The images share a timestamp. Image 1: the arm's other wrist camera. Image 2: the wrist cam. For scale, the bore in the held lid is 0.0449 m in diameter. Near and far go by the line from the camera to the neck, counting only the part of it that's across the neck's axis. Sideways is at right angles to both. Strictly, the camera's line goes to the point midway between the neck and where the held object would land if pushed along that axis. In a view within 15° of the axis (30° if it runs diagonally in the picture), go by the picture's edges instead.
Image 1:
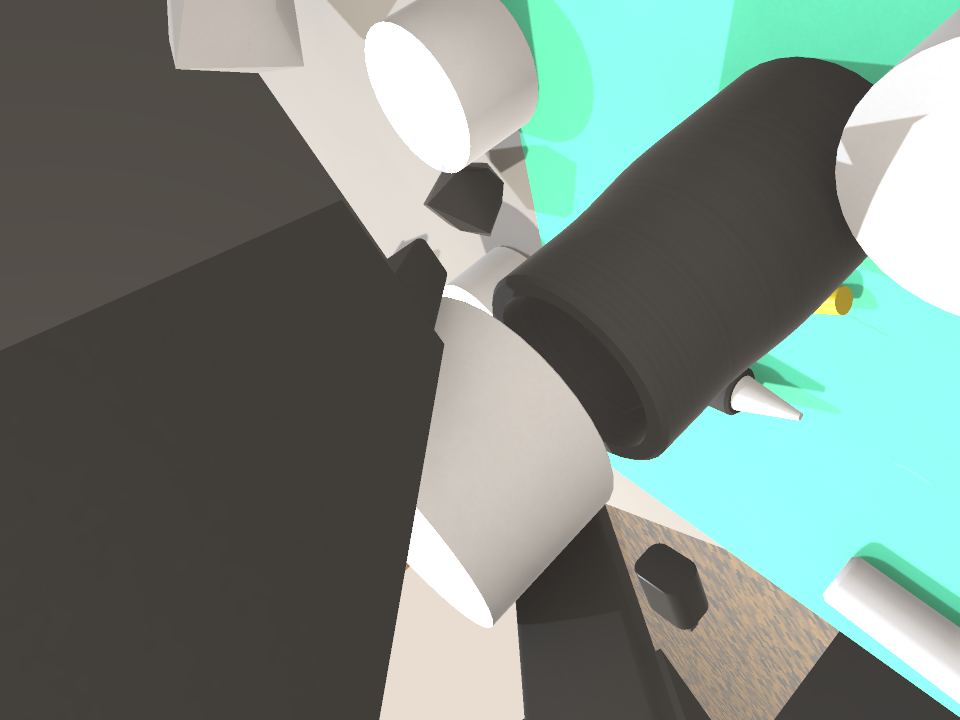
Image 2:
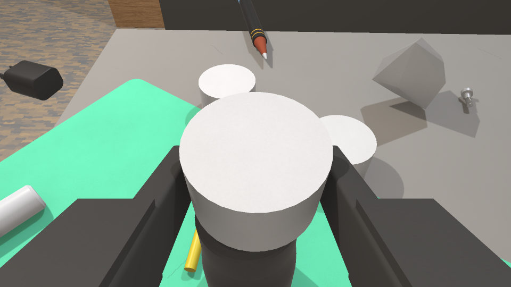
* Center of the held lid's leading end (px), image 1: (507, 405)
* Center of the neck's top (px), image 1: (570, 373)
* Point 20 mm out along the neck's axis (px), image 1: (494, 443)
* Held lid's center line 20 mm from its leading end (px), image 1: (427, 479)
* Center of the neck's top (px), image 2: (247, 210)
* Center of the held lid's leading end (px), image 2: (255, 190)
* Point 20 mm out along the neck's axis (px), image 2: (246, 182)
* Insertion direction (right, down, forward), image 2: [0.00, 0.67, 0.74]
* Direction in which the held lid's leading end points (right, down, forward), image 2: [-0.01, 0.63, 0.78]
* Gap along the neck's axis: 13 mm
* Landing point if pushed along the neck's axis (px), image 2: (255, 208)
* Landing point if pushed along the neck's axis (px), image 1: (558, 360)

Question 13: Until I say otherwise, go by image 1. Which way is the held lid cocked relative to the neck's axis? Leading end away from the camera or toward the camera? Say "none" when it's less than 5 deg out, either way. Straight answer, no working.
none

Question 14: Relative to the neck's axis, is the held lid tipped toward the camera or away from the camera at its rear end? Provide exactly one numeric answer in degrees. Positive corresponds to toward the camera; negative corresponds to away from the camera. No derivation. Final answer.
4

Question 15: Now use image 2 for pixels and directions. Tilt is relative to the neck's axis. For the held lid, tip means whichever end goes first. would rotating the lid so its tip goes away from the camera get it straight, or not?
no

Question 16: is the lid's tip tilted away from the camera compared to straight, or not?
yes
